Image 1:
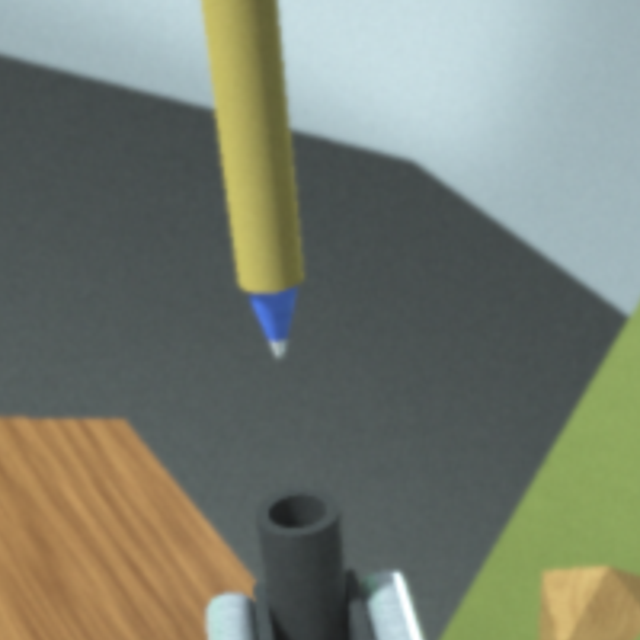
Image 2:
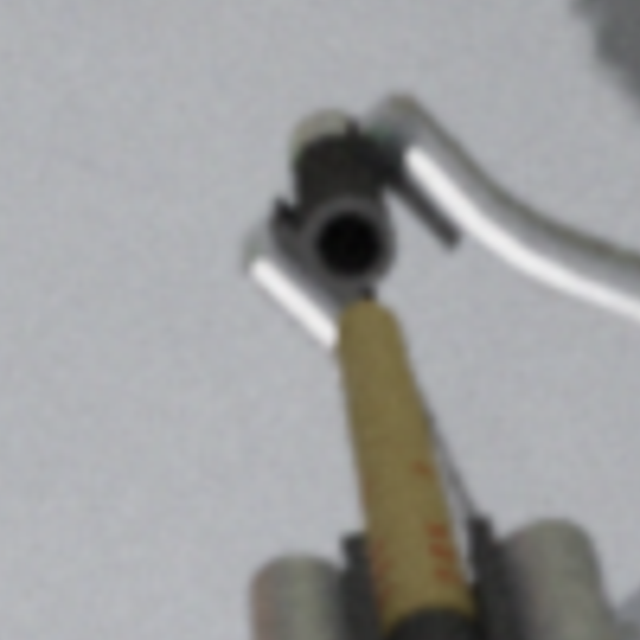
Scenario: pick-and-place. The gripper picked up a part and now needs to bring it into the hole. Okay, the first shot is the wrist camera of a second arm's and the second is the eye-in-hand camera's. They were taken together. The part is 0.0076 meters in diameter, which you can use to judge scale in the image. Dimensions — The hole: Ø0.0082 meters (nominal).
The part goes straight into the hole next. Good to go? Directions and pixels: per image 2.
Yes. It's lined up and straight, so slide it straight in.
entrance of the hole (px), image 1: (297, 511)
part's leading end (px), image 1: (279, 355)
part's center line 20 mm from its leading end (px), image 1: (260, 181)
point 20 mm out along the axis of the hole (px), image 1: (282, 375)
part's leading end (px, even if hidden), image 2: (362, 307)
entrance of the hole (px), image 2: (349, 245)
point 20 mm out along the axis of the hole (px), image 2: (360, 299)
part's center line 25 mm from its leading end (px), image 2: (379, 389)
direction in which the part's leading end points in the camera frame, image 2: [-0.10, -0.50, 0.86]
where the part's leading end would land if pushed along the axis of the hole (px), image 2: (349, 245)
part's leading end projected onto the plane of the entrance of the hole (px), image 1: (297, 511)
